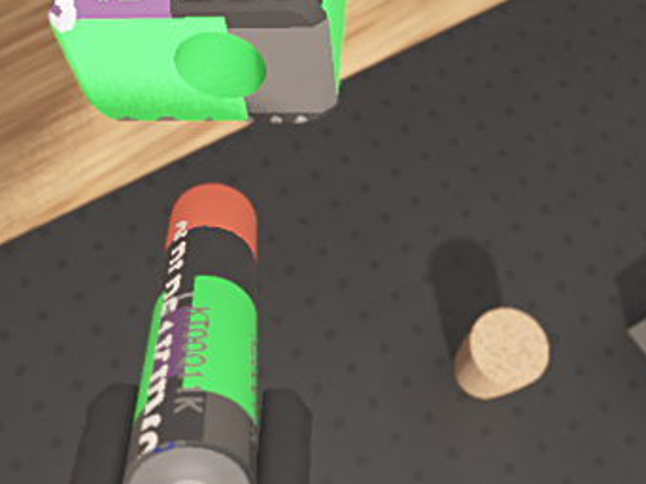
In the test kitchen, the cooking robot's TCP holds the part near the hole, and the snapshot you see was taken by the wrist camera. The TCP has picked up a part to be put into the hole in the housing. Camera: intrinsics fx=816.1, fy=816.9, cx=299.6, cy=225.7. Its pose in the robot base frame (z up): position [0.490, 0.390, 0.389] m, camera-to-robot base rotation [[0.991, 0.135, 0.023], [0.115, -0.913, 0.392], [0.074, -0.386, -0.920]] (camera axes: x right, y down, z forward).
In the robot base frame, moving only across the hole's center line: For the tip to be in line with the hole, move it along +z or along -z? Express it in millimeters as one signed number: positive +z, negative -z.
+11.4

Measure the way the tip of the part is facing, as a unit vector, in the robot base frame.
[-0.09, 0.79, -0.61]

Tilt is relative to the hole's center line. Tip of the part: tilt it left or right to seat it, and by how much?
Right by 2°

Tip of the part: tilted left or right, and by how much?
Left by 2°

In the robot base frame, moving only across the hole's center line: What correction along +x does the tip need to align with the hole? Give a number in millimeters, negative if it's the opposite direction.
-1.6

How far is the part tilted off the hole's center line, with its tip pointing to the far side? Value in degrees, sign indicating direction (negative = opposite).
+28

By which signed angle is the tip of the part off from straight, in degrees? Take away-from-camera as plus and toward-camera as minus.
+28°

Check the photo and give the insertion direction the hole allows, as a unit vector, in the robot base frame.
[0.00, 0.98, -0.18]

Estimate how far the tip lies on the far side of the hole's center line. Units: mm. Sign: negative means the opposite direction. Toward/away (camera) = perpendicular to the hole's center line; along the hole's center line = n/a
+11.3

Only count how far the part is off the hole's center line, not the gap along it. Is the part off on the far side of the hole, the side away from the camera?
Yes
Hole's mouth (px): (220, 66)
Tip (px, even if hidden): (213, 220)
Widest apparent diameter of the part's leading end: 81 px
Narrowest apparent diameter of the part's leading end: 70 px
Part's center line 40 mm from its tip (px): (193, 456)
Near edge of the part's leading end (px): (220, 184)
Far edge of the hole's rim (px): (214, 97)
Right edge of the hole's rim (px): (265, 76)
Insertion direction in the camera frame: [0.10, -0.83, 0.55]
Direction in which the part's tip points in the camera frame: [-0.05, -0.49, 0.87]
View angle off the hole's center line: 47 degrees
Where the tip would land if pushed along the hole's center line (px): (231, 129)
